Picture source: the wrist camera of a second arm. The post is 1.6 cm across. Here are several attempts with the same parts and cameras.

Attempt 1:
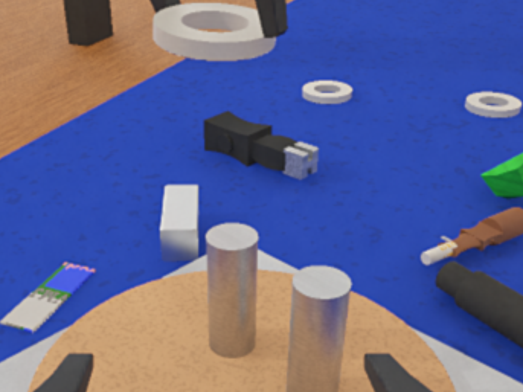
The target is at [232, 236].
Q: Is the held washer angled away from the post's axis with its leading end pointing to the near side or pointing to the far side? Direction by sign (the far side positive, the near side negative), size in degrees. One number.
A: 3

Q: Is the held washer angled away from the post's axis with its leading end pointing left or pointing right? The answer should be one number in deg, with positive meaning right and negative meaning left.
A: -4

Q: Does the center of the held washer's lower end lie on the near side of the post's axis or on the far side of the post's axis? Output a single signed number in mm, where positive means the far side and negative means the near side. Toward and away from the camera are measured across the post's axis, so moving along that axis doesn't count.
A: 4.4
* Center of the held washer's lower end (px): [214, 39]

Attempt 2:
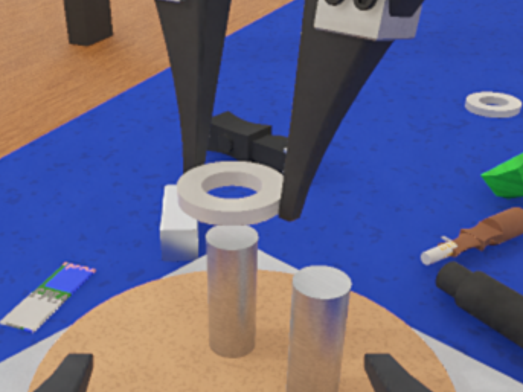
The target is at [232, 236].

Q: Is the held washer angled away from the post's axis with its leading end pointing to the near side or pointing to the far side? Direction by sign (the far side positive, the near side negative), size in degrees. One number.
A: 0

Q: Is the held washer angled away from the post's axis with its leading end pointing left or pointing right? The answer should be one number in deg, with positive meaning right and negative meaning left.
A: 0

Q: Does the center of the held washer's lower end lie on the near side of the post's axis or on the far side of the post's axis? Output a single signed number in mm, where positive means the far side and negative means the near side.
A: 0.0
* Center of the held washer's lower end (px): [232, 199]

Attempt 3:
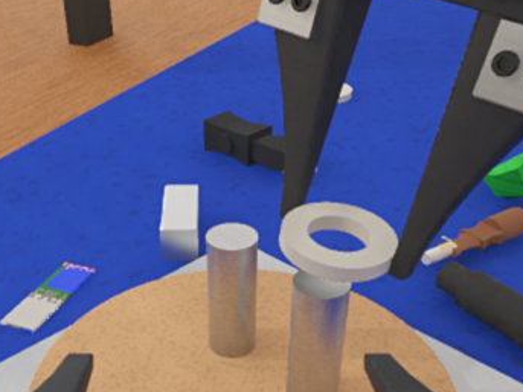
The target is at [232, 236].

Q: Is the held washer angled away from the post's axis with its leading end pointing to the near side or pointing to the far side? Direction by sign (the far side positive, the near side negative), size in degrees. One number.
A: 3

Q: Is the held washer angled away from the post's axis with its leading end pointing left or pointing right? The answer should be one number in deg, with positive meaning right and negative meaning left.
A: -5

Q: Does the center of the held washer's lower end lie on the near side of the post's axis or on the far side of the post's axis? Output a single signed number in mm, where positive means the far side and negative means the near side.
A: -12.1
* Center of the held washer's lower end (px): [336, 247]

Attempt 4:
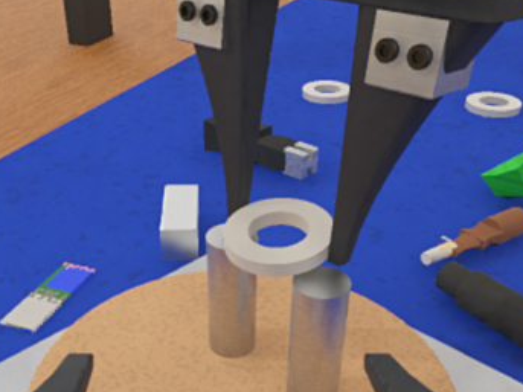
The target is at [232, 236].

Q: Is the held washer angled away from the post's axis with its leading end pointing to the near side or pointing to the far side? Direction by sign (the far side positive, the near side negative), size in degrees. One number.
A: 6

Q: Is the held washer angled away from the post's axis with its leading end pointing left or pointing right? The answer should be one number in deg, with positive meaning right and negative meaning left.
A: 5

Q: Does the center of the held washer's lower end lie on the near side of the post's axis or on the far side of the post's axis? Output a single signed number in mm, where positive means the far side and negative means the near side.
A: -6.7
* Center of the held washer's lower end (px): [279, 242]

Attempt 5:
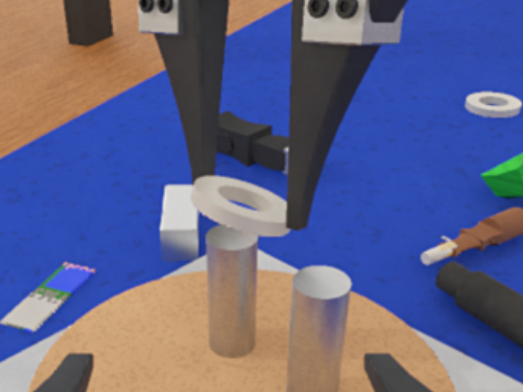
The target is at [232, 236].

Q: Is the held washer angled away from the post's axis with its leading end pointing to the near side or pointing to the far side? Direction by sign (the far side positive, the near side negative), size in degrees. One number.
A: -9

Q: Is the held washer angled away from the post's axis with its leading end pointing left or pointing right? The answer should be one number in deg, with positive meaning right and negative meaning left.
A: -18

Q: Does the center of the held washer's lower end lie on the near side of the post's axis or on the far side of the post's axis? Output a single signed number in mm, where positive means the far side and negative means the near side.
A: 4.4
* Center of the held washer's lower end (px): [240, 212]
